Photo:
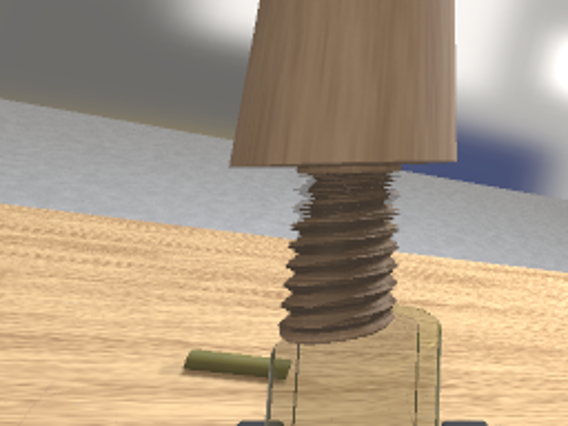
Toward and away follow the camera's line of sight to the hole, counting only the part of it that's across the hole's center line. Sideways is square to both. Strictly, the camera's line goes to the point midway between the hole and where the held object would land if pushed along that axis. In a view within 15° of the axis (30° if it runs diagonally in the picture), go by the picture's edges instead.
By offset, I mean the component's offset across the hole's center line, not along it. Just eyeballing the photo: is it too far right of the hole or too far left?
It's too far left.
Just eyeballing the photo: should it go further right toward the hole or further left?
It should go further right.
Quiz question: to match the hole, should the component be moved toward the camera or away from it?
Away from it
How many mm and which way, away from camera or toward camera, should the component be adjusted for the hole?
2 mm away from the camera.
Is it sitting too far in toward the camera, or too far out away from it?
Too far in toward the camera
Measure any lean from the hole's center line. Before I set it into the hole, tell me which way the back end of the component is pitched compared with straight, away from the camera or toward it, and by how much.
Away from the camera by 8°
